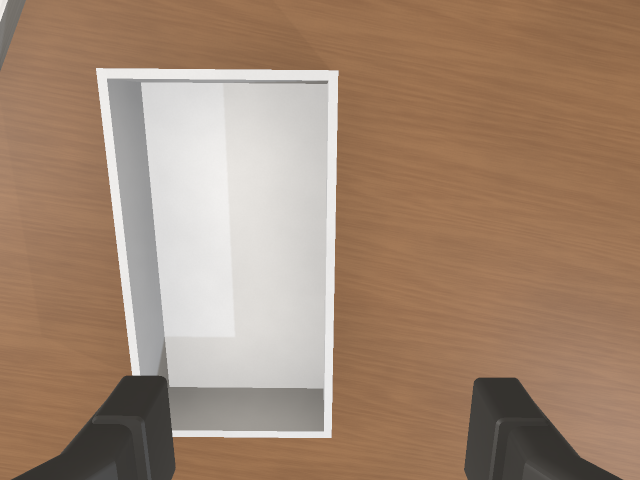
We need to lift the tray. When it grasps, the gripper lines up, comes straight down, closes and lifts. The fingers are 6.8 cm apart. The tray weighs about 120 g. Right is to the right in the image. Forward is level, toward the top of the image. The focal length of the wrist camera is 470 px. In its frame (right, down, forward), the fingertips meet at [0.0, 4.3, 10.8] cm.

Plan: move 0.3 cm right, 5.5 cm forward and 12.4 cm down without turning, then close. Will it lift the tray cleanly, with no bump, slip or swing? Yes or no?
Yes
